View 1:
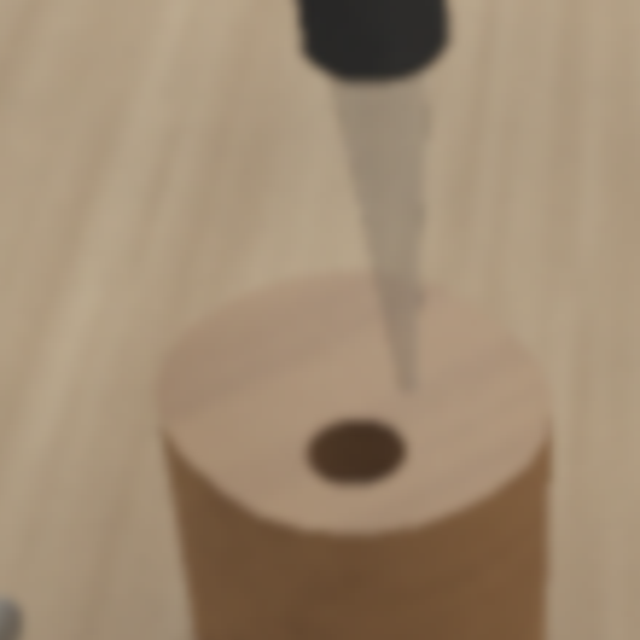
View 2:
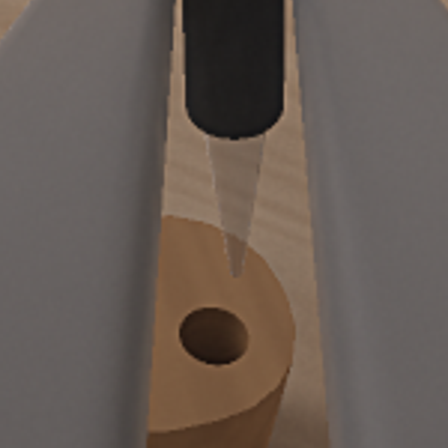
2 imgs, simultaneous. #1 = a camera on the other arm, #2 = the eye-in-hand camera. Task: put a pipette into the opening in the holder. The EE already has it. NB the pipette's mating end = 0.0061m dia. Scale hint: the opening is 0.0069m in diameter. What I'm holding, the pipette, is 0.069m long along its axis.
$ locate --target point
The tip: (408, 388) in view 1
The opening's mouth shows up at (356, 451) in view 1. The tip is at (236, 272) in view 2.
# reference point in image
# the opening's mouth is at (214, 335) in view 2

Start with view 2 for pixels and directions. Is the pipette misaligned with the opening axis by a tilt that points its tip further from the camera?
yes
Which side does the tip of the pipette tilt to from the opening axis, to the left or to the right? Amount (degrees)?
9° right
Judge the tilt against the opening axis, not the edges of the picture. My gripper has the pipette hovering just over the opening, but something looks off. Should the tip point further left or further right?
Further left.
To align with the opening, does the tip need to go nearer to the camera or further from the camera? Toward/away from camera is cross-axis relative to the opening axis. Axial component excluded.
nearer
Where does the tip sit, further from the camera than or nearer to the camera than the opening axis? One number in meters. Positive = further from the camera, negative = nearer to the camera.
0.0036
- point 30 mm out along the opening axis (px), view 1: (328, 47)
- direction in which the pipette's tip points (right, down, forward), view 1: [0.07, 0.78, 0.62]
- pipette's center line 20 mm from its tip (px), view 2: (235, 127)
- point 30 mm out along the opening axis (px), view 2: (264, 119)
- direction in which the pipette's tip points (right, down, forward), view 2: [0.02, 0.78, 0.62]
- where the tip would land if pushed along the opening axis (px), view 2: (227, 309)
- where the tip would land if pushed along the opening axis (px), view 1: (411, 453)
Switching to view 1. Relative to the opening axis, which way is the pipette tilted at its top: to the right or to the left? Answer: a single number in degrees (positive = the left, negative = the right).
2
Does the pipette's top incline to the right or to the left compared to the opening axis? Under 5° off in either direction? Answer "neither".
neither
